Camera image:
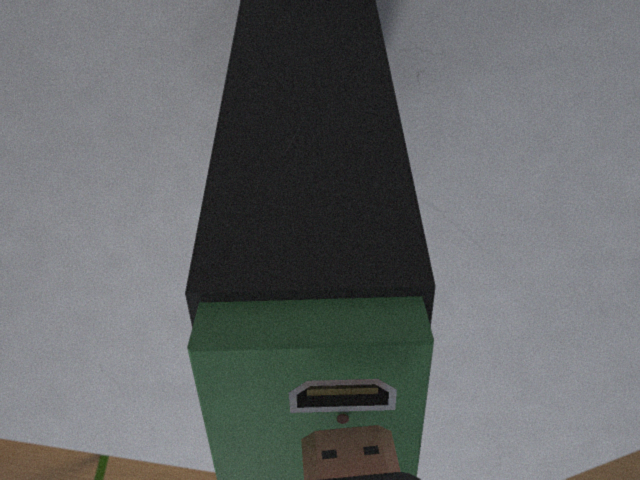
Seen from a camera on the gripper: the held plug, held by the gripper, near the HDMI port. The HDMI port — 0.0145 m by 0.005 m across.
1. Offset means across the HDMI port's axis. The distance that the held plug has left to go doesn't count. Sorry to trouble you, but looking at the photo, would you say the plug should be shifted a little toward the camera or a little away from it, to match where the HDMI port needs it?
toward
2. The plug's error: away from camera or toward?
Away from the camera.
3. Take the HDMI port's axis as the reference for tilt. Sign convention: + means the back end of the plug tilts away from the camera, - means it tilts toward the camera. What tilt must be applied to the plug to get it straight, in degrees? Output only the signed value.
-4
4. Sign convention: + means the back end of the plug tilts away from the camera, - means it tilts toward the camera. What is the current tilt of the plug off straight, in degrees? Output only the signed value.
+4
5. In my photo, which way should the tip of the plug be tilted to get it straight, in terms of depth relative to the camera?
Away from the camera
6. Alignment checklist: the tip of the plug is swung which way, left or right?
left
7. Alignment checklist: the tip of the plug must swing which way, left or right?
right
